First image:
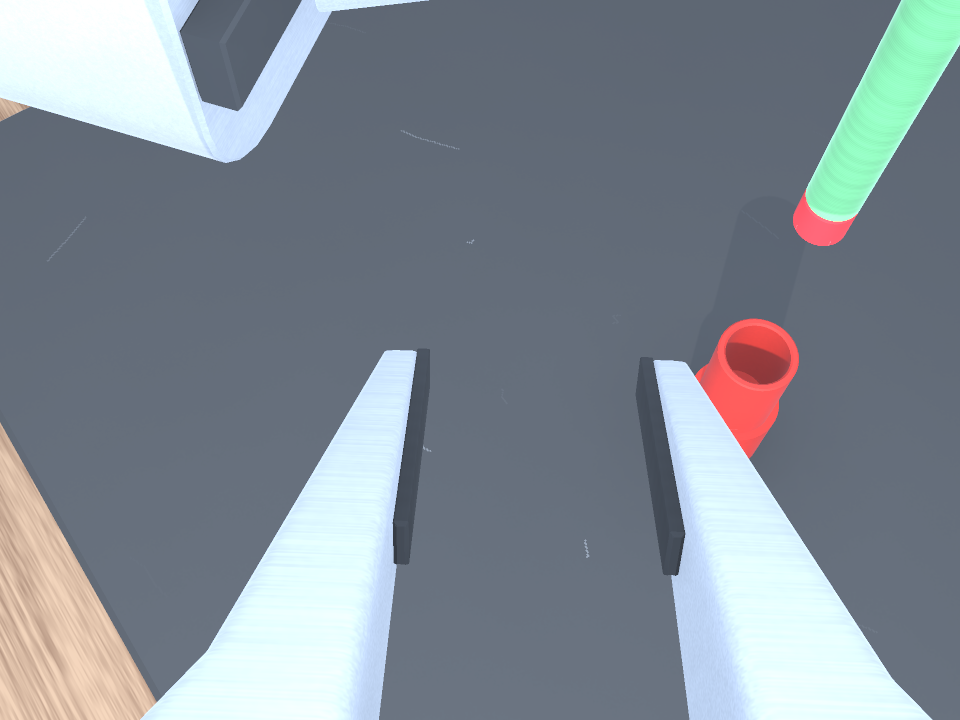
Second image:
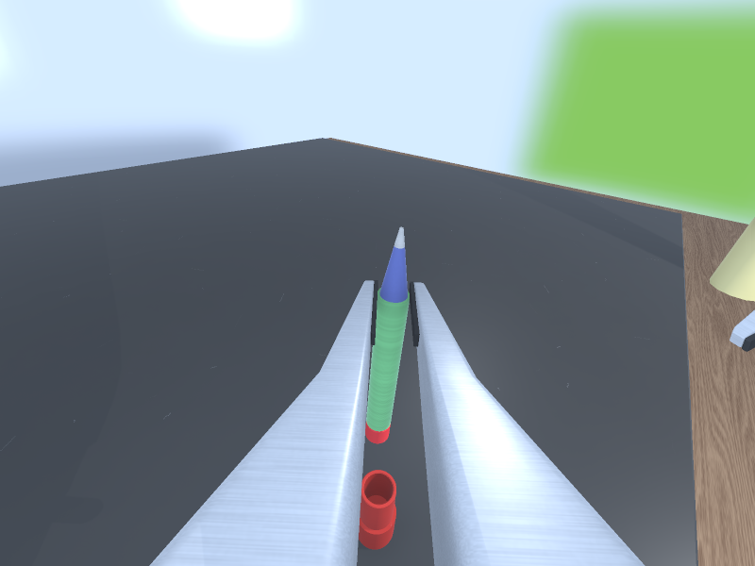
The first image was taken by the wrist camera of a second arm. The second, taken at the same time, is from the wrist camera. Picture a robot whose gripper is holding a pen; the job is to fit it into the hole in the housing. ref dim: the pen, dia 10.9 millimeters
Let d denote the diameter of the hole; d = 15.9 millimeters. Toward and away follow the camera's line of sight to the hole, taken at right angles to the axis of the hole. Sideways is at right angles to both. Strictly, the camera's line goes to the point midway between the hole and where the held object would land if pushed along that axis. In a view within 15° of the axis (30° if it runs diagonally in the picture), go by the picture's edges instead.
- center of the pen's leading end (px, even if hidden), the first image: [818, 225]
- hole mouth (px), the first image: [758, 353]
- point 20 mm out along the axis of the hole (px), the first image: [779, 314]
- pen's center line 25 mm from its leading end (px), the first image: [858, 152]
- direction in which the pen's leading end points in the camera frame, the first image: [-0.01, 0.42, 0.91]
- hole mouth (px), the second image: [378, 487]
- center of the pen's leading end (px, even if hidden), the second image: [376, 433]
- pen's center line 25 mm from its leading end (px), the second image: [381, 398]
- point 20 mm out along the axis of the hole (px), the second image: [380, 468]
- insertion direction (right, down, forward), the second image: [-0.05, 0.84, 0.55]
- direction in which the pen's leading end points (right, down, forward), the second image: [-0.07, 0.84, 0.54]
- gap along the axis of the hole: 52 mm
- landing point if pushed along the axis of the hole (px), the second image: [372, 489]
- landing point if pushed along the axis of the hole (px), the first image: [757, 341]
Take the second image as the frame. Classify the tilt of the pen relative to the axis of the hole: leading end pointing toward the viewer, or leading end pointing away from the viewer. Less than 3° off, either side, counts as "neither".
neither
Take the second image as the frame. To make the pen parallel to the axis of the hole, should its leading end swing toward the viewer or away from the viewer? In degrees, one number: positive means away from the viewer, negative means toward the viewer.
0
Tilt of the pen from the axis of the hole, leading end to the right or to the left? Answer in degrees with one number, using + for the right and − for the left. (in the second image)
-1
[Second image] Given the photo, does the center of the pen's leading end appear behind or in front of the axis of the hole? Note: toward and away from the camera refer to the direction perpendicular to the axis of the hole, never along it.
in front
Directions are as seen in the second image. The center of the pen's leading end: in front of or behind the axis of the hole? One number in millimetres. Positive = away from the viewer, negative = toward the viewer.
-1
